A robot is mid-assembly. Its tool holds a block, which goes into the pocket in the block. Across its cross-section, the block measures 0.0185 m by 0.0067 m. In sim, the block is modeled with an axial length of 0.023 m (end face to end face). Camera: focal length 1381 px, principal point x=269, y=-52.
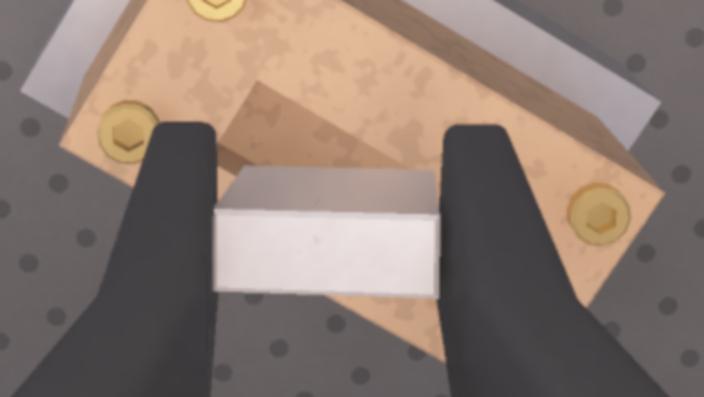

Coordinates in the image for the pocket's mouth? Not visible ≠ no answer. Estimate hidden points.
x=320, y=170
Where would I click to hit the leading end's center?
x=338, y=201
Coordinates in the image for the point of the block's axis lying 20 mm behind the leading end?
x=326, y=245
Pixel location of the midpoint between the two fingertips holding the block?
x=328, y=212
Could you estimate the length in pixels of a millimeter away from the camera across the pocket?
8.9
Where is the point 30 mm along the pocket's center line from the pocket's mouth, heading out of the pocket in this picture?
x=344, y=290
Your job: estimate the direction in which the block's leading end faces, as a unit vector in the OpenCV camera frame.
[0.10, 0.00, 1.00]
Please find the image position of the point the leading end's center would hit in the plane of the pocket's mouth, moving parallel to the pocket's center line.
x=328, y=157
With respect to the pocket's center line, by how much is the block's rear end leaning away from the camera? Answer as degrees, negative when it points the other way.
-12
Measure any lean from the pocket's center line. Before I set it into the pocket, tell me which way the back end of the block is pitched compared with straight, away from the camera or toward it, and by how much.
Toward the camera by 12°
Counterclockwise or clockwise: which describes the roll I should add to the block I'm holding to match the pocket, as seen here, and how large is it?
Clockwise, 31°.
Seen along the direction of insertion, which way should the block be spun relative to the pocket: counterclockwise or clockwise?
It should be spun clockwise.
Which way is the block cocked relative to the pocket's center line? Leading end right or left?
right
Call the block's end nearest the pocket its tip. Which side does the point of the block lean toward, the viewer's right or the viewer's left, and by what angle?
The viewer's right, 5°
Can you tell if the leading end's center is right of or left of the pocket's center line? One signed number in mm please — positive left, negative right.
-1.2
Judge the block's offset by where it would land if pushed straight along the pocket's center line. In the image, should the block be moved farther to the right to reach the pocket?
No
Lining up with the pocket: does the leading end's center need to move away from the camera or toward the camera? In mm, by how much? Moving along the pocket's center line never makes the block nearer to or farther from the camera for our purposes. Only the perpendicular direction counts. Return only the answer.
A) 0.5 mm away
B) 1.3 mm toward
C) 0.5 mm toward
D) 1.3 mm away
D
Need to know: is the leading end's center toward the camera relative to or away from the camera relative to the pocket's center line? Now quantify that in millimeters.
toward, 1.3 mm
